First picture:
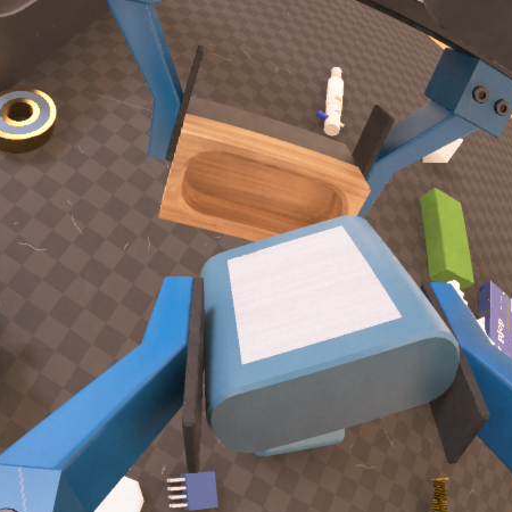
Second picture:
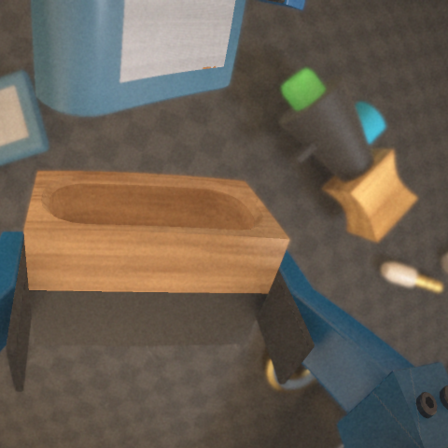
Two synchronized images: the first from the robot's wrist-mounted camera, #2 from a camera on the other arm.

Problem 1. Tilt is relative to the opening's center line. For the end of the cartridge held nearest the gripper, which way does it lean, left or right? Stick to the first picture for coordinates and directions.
right
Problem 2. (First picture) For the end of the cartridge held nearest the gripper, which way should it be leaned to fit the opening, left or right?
left
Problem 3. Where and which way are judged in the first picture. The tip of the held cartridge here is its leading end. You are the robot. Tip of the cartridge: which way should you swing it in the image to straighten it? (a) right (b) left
a
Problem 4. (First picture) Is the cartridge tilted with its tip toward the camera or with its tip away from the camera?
It's tilted 9° with its tip away from the camera.
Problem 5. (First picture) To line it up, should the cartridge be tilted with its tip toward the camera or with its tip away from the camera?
Tilt it 9° with its tip toward the camera.
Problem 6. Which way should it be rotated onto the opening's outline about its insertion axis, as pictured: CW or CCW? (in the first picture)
CW
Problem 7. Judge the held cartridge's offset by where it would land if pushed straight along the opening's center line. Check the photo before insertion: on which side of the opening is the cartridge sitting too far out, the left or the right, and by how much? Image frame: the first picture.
The right, 3.5 mm
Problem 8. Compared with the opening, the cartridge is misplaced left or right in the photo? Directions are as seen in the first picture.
Right
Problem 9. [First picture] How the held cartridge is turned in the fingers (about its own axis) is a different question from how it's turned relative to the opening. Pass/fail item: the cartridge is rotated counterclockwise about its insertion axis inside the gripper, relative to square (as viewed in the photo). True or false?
True
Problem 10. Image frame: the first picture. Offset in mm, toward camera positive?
-2.9 mm
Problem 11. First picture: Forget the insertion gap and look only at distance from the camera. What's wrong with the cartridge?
Too far from the camera.
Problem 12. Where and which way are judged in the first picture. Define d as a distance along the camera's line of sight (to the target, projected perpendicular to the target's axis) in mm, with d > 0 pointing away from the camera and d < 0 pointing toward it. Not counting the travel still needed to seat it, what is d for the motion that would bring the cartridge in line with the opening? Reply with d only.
-2.9
